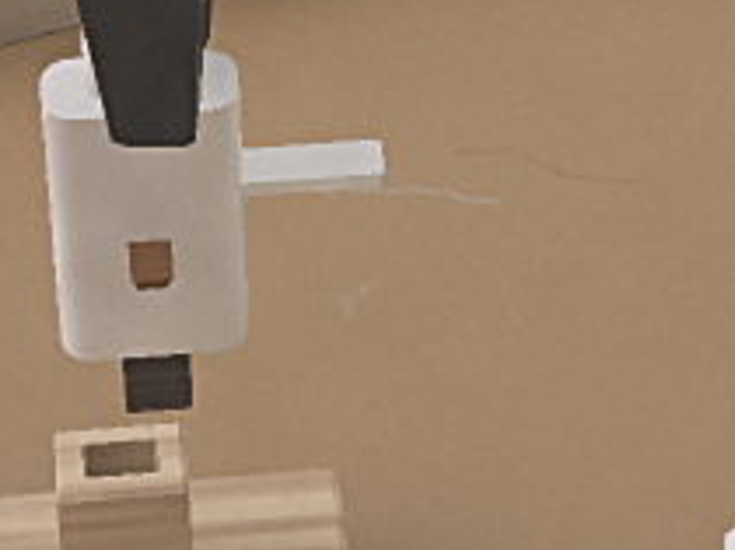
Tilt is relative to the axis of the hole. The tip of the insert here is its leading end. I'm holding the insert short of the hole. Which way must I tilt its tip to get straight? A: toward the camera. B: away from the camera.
A
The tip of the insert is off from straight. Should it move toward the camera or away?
toward
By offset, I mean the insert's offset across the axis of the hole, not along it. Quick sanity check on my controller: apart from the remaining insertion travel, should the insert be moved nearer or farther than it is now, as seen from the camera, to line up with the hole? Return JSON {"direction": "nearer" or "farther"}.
{"direction": "farther"}
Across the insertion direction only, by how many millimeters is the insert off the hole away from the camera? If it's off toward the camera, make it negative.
-1.5 mm
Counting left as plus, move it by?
2.8 mm
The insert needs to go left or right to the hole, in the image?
Left
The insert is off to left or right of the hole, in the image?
Right
